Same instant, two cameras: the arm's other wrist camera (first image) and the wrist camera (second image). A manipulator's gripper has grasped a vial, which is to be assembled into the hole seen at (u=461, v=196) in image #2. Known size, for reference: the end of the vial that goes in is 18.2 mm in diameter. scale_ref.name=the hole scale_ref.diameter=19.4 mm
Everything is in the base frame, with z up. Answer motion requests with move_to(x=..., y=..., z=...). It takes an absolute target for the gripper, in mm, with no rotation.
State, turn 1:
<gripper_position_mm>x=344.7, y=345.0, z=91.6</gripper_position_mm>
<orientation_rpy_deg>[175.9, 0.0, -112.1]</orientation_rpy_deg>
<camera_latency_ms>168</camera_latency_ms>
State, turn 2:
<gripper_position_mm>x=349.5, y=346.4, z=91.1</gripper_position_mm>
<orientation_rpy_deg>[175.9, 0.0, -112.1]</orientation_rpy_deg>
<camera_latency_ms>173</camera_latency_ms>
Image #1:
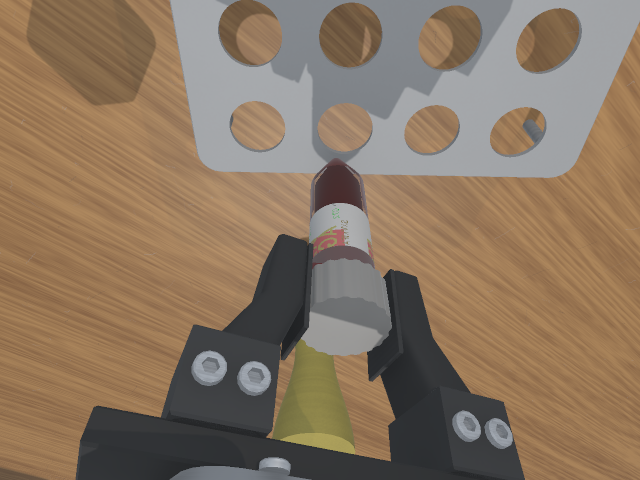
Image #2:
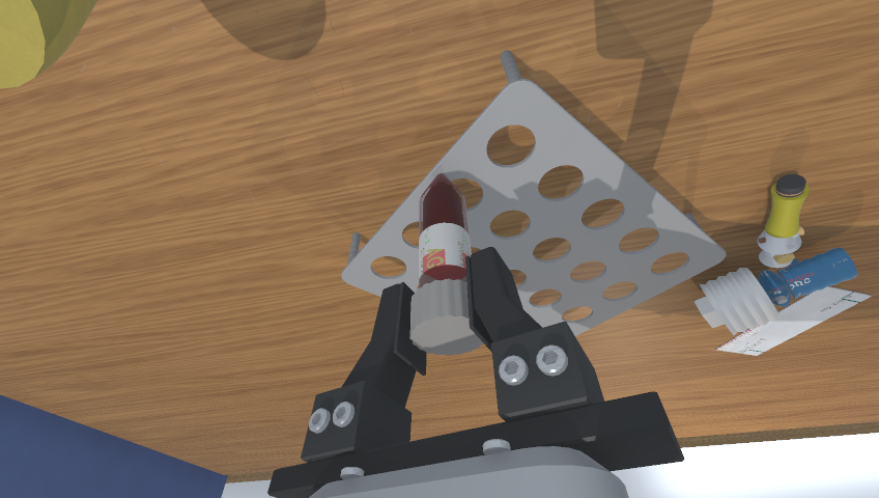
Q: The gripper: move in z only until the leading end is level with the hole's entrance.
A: move_to(x=349.5, y=346.4, z=91.0)
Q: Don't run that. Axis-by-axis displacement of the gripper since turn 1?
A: x=4.8, y=1.4, z=-0.5
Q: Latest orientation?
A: [175.9, 0.0, -112.1]
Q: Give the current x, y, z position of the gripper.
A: x=349.5, y=346.4, z=91.1
